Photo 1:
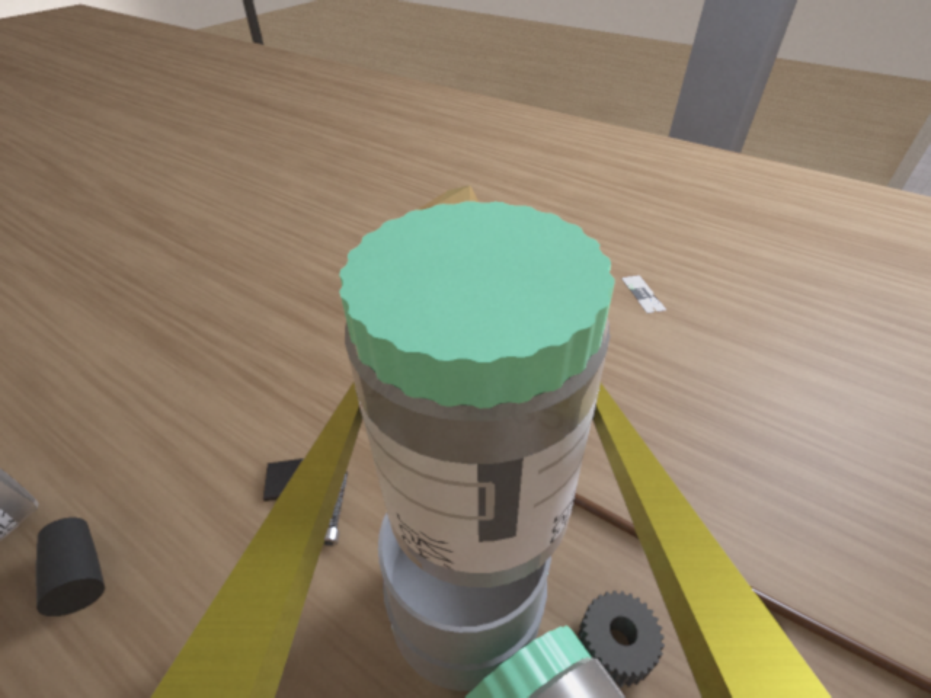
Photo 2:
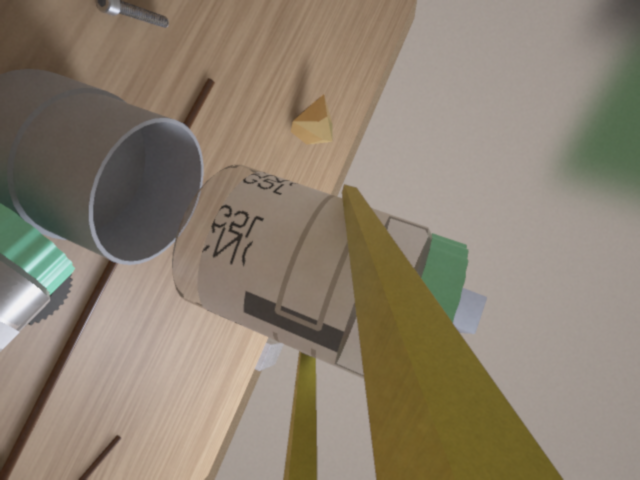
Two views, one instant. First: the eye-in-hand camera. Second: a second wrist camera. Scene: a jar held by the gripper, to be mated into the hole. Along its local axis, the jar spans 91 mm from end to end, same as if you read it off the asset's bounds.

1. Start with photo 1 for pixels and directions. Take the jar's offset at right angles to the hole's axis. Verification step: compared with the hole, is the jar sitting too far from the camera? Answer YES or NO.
NO
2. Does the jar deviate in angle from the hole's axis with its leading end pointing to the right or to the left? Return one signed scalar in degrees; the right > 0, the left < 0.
+1
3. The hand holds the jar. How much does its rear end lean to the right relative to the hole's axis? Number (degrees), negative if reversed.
-1
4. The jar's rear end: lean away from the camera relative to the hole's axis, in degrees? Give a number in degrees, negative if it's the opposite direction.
0
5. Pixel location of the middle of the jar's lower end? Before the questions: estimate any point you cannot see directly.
[478, 498]
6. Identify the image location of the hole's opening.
[464, 538]
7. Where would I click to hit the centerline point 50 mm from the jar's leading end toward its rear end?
[477, 398]
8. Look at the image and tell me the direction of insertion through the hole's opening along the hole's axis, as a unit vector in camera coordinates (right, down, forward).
[0.00, 0.72, 0.69]
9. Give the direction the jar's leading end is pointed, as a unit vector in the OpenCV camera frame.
[0.02, 0.72, 0.69]
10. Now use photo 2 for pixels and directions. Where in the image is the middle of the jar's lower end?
[217, 233]
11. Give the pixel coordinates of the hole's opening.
[156, 194]
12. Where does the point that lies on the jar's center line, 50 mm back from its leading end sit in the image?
[330, 276]
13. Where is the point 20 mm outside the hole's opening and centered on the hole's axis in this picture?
[195, 210]
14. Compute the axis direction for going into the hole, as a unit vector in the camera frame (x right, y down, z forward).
[-0.91, -0.36, 0.20]
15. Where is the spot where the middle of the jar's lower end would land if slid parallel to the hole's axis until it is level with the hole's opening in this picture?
[151, 205]
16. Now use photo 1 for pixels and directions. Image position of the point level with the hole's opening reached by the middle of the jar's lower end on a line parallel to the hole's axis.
[477, 545]
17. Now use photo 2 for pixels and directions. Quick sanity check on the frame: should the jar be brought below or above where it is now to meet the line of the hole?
Above
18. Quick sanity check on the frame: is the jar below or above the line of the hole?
Below
